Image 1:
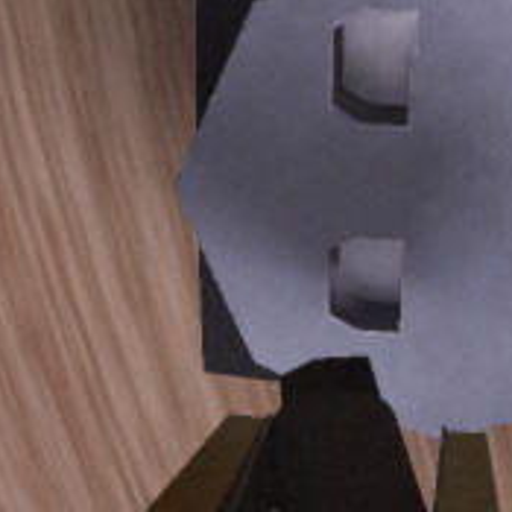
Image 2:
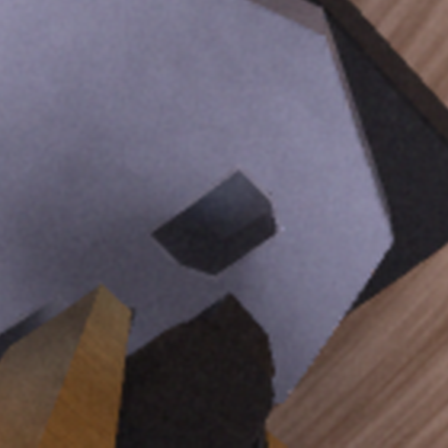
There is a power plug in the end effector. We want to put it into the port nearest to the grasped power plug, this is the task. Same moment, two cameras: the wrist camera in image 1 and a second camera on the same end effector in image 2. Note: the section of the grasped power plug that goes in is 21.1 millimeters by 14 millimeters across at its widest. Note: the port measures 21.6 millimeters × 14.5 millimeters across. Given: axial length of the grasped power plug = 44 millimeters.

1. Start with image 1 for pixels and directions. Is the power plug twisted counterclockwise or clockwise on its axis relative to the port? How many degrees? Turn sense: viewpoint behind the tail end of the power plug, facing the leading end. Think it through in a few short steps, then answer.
Across its leading end, its midline runs from [280, 412] to [368, 407]
Matched to the port, that would run from [280, 411] to [368, 408]
So it's rolled about 2° counterclockwise
So: 2° counterclockwise
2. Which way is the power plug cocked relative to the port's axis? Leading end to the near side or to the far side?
far side
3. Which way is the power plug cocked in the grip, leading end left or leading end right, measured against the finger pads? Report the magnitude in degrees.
16° left
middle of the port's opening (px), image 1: [365, 284]
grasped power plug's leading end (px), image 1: [324, 410]
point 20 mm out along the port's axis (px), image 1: [350, 333]
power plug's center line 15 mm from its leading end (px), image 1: [336, 464]
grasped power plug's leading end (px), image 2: [207, 363]
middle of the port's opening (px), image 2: [220, 228]
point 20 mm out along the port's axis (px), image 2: [212, 283]
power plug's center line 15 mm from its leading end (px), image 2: [177, 403]
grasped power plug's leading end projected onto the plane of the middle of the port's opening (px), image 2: [226, 229]
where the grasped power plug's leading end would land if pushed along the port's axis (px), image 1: [361, 288]
